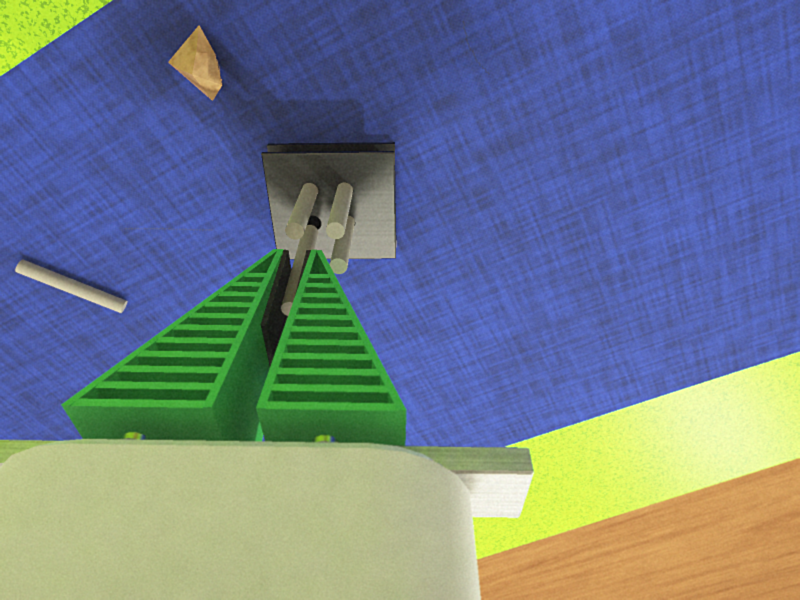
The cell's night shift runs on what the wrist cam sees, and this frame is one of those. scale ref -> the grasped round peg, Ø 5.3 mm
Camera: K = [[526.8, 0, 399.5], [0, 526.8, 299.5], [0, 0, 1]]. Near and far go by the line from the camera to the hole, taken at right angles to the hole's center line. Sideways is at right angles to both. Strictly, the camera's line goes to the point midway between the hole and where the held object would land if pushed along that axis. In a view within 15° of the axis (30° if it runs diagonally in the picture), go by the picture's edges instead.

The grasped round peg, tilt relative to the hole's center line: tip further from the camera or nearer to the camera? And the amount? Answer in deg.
Nearer, 7 deg
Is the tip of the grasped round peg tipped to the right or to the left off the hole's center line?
Left
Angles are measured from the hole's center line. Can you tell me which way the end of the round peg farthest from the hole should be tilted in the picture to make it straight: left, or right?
Left
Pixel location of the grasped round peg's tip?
(310, 231)
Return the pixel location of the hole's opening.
(313, 223)
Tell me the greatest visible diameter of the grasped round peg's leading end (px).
16 px
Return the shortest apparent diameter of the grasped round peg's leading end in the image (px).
13 px
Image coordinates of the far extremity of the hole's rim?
(311, 230)
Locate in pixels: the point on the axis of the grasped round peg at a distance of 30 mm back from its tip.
(295, 289)
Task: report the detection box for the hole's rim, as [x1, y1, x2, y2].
[305, 215, 321, 230]
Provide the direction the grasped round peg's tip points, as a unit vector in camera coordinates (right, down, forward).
[0.01, -0.65, 0.76]
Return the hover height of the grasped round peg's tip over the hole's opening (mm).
6.8 mm
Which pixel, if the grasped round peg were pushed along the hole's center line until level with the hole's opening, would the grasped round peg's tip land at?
(313, 222)
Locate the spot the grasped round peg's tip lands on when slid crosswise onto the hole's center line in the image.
(310, 232)
